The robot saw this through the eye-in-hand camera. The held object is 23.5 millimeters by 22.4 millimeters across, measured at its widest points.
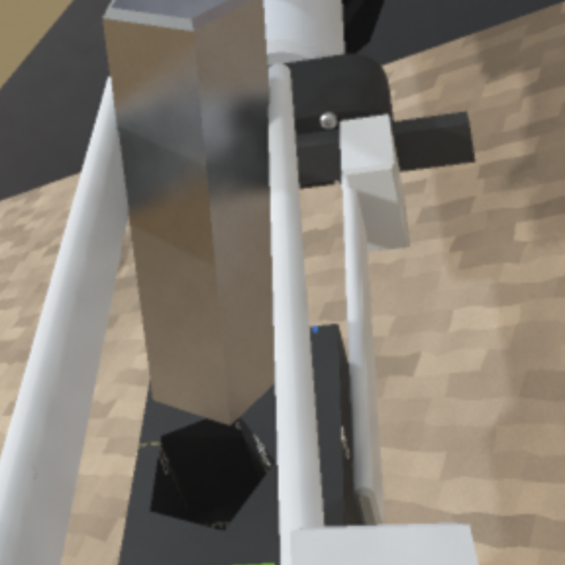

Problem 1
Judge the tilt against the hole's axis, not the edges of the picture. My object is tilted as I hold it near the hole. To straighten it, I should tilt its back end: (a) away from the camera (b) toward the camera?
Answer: b
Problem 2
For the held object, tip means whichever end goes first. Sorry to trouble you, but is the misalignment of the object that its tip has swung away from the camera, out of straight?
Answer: No
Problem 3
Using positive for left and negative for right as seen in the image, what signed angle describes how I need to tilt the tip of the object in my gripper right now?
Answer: -10°
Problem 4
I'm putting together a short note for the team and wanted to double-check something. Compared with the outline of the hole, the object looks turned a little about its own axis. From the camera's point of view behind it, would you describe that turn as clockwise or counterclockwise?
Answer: Clockwise
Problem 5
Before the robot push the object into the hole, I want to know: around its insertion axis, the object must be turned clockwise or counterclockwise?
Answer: Counterclockwise
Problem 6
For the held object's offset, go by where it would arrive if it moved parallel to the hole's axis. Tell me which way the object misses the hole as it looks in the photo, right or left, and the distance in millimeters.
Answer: Right, 7.1 millimeters
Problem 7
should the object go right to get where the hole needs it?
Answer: no
